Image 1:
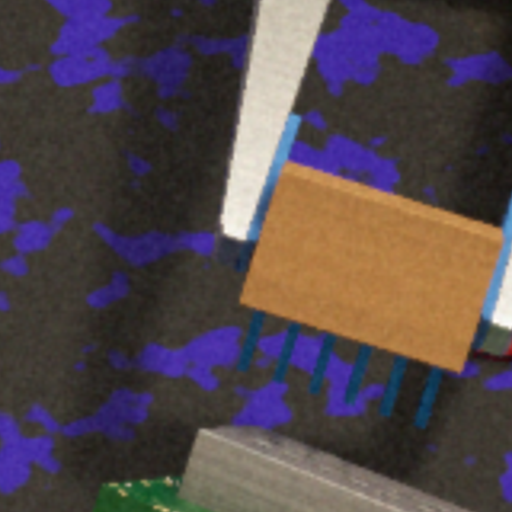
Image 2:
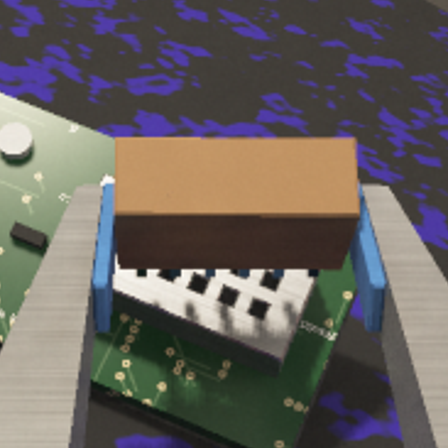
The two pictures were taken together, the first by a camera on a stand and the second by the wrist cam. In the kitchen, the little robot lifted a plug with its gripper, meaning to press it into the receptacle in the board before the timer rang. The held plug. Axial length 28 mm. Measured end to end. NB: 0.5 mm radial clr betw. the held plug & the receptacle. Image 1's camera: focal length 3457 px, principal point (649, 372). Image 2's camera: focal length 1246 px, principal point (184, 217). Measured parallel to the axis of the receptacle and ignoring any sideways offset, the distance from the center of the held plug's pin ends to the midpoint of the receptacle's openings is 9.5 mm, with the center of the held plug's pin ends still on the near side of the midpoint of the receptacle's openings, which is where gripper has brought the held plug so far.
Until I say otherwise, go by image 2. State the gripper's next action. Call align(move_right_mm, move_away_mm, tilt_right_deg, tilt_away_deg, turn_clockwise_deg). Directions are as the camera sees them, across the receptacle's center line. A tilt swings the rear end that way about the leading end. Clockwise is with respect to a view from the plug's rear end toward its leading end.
align(-5.5, 2.1, 0, -1, 24)
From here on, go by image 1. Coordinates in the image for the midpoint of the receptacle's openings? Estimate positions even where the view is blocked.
(346, 474)
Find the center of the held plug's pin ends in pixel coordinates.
(331, 394)
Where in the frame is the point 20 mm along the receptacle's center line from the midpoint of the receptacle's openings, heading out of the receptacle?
(391, 337)
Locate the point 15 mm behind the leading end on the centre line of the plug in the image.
(364, 292)
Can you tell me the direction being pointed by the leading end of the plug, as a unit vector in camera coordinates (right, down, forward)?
[-0.31, 0.94, 0.14]
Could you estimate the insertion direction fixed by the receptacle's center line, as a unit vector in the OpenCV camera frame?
[-0.32, 0.94, 0.13]
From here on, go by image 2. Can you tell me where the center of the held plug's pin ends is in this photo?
(226, 257)
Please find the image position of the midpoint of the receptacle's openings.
(190, 263)
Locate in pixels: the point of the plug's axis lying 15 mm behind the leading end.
(231, 217)
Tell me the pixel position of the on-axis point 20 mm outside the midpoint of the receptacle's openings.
(191, 214)
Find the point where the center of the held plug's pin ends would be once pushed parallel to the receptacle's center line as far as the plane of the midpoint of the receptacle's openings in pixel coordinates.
(224, 278)
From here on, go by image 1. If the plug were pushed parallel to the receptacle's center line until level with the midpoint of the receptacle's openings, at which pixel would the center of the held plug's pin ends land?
(310, 459)
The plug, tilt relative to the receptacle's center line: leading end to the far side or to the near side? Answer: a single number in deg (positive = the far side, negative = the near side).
1
